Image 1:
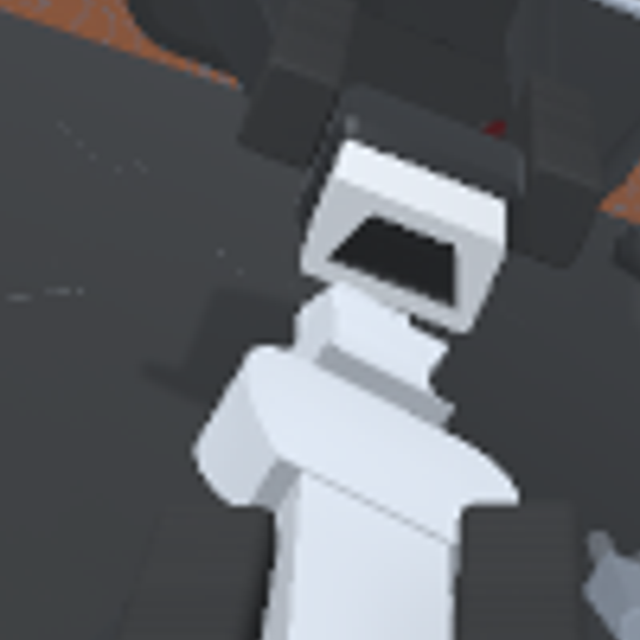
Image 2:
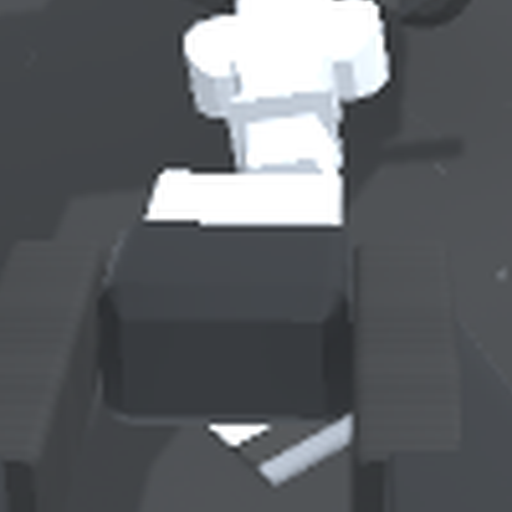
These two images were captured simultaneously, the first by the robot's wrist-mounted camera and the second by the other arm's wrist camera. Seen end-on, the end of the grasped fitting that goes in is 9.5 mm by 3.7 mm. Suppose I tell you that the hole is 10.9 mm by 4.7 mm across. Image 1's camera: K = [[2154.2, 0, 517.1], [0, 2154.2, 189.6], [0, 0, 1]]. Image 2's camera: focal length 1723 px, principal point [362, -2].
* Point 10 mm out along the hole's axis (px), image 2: [259, 171]
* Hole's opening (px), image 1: [402, 257]
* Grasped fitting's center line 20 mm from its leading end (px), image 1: [360, 422]

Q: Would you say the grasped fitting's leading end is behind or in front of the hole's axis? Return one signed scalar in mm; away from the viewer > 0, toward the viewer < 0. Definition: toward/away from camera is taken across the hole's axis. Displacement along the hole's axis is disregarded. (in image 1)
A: 0.9

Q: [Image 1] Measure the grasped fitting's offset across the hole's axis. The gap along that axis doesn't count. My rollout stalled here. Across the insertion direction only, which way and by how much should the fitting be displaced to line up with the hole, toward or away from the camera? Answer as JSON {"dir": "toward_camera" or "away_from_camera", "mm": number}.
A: {"dir": "toward_camera", "mm": 0.9}
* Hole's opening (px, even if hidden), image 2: [250, 220]

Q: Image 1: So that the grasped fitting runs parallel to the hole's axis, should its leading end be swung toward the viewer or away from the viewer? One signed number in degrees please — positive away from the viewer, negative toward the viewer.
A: -2

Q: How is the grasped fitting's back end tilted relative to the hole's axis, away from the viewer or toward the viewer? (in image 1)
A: Toward
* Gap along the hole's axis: 11.5 mm

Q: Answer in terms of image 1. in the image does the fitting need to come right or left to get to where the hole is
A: right

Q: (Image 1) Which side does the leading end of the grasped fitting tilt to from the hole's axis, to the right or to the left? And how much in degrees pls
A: Left, 4°
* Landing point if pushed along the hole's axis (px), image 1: [373, 262]
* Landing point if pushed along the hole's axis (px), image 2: [275, 235]

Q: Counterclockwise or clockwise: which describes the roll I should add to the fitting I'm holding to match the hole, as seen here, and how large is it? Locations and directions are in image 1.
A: Counterclockwise, 8°.
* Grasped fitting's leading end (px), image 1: [363, 316]
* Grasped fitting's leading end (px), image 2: [283, 178]
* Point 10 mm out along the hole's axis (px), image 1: [395, 303]

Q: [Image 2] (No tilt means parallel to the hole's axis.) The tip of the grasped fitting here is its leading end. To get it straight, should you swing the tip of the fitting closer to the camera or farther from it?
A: closer

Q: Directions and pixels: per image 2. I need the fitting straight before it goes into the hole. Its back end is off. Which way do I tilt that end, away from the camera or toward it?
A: Away from the camera.
